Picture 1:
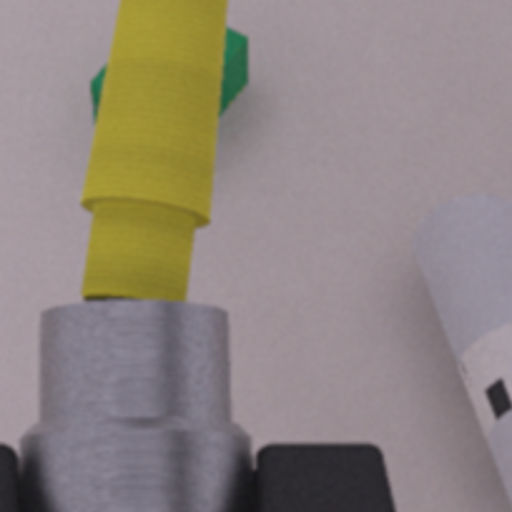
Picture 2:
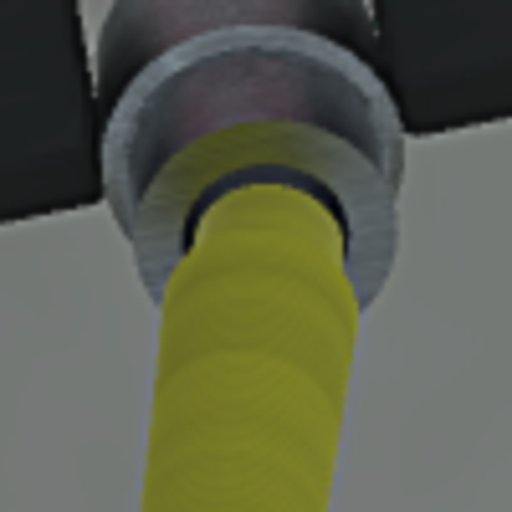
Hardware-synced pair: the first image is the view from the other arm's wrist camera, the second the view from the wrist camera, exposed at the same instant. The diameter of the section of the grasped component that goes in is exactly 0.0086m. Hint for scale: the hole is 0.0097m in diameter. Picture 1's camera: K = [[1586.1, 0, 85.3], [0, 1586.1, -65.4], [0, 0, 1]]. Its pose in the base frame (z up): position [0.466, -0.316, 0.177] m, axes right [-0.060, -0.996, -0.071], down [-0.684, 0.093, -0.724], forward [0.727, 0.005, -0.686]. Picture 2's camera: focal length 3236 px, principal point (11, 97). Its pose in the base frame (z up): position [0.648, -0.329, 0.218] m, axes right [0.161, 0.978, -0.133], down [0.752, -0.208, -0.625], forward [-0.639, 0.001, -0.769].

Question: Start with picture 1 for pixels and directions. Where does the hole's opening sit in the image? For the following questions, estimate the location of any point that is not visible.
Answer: (134, 315)
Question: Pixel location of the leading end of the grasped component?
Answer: (132, 305)
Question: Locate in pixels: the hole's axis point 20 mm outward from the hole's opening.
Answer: (131, 76)
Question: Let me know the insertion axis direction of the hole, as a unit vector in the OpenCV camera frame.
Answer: [0.00, 0.93, -0.37]
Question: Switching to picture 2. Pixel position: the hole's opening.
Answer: (265, 238)
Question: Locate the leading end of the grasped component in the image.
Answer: (269, 246)
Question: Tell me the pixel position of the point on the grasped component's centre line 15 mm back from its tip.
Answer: (250, 386)
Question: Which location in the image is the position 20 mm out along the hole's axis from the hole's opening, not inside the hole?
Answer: (296, 422)
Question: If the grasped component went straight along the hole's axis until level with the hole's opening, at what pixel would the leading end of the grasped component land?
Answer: (268, 239)
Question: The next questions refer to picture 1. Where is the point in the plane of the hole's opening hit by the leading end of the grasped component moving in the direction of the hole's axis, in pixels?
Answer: (132, 315)
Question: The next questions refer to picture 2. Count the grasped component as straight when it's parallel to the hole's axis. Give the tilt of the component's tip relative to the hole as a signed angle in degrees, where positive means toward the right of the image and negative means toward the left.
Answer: +9°
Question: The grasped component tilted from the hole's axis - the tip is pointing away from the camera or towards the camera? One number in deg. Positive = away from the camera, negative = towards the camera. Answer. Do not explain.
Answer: 0
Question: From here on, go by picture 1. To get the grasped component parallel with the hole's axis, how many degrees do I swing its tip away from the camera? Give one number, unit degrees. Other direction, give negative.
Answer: 0
